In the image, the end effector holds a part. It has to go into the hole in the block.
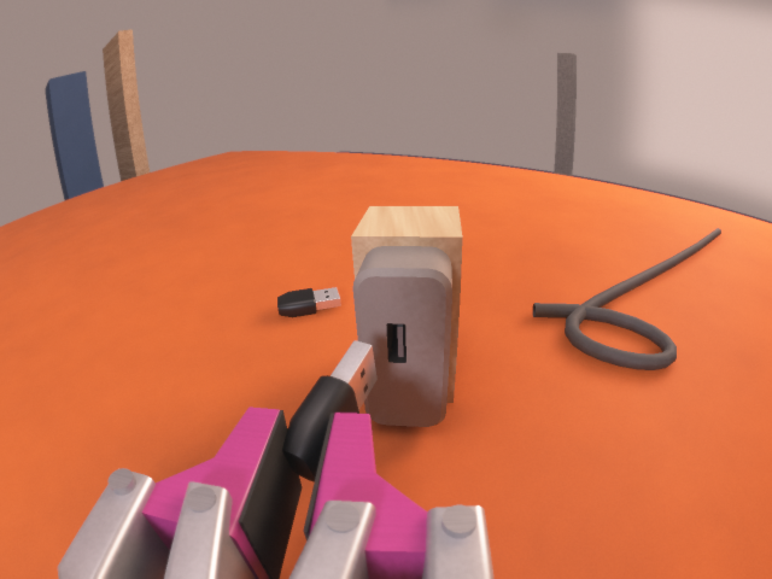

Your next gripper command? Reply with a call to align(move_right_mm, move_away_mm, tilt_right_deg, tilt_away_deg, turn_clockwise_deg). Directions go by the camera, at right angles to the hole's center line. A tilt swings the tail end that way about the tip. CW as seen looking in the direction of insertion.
align(6.2, 2.5, 14, -15, -1)
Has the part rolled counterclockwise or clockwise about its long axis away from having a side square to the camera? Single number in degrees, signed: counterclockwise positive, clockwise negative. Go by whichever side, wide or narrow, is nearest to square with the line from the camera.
26
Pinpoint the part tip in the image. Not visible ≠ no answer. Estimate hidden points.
(366, 360)
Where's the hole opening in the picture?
(396, 343)
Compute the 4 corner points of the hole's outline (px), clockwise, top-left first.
(386, 323), (405, 323), (406, 363), (388, 362)
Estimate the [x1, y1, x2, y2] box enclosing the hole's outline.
[386, 323, 406, 363]
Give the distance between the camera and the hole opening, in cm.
10.3 cm
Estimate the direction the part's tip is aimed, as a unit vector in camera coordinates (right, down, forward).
[0.41, -0.59, 0.70]
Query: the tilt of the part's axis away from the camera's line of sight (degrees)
56 degrees
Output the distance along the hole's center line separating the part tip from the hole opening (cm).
1.22 cm
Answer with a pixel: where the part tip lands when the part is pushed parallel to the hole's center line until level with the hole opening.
(374, 330)
